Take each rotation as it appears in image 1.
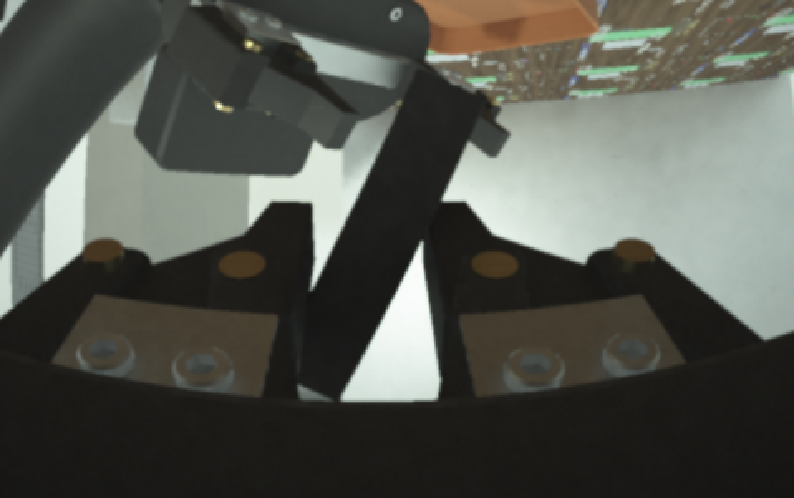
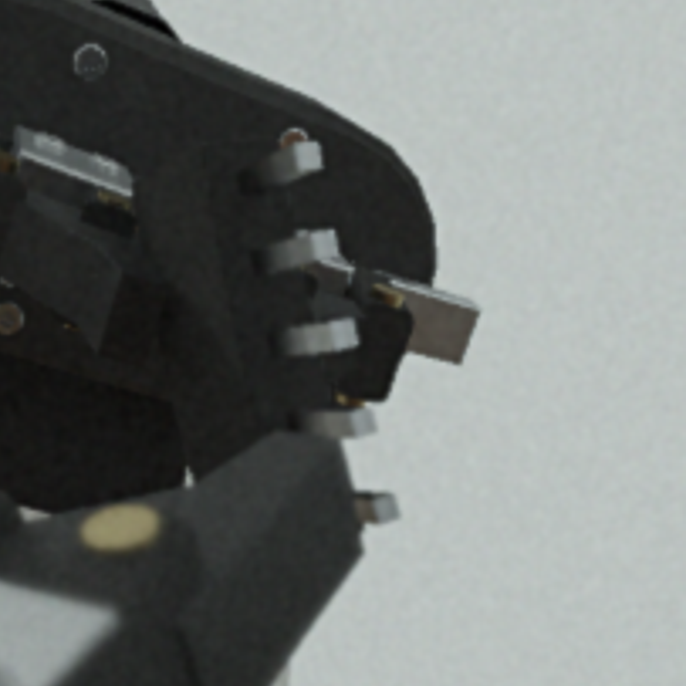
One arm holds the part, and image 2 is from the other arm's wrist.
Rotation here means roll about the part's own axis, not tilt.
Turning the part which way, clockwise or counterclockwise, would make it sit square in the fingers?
counterclockwise
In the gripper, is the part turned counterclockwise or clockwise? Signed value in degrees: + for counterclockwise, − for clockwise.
-25.1
